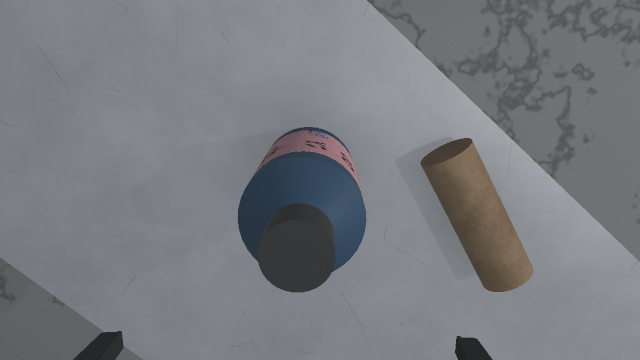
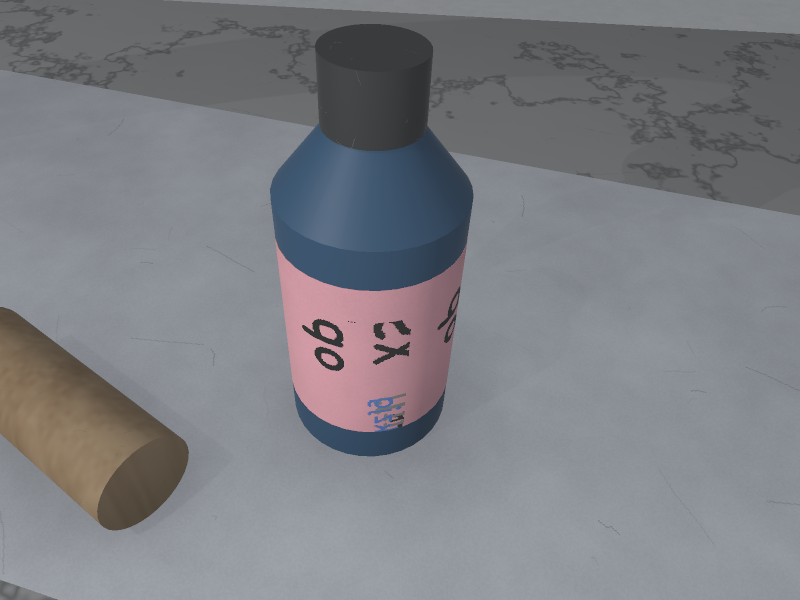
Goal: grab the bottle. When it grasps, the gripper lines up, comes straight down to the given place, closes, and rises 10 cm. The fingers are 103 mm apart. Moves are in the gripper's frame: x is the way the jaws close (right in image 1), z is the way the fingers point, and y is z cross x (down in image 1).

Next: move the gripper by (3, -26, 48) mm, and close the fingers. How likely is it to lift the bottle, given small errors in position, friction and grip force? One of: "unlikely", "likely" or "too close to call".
too close to call

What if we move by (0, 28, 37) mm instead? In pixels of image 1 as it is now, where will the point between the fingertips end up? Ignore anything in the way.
(296, 347)

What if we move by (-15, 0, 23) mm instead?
(253, 302)
